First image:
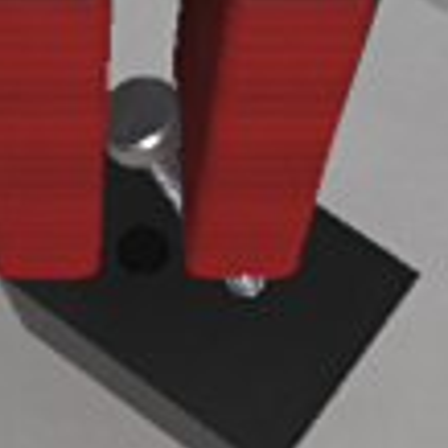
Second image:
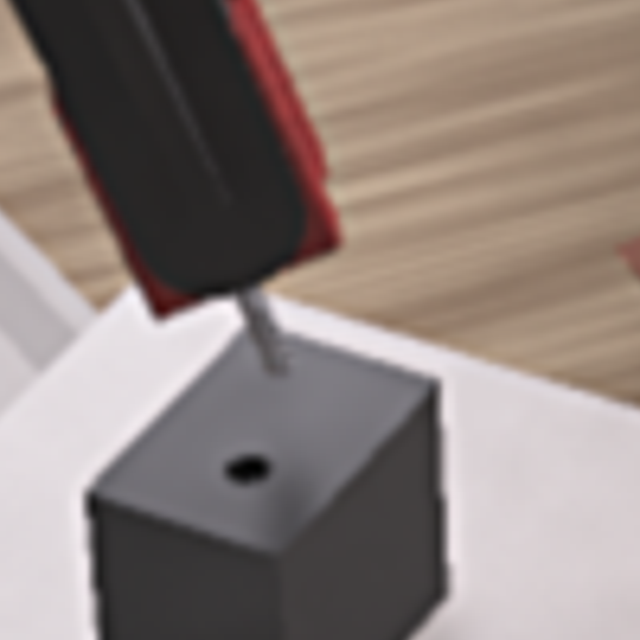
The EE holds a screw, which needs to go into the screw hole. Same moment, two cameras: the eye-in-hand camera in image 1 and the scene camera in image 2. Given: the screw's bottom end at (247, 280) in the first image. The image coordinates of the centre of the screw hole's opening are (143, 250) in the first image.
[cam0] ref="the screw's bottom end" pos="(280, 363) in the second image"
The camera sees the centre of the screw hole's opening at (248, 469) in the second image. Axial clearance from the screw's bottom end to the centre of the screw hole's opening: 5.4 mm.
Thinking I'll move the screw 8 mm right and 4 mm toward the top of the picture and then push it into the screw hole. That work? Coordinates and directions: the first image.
No. That move goes the wrong way. Tilt the screw's top 19° right and 13° toward the bottom of the picture, pivoting on its tip. Shift the screw 8 mm left and 4 mm toward the top of the picture. Then push it straight in.
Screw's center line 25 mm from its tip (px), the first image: (137, 114)
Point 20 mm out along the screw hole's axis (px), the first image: (137, 178)
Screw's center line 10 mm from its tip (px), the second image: (253, 306)
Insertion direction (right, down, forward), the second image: [-0.01, 0.86, 0.50]
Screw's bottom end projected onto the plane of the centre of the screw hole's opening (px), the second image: (282, 409)
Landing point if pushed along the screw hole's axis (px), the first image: (243, 295)
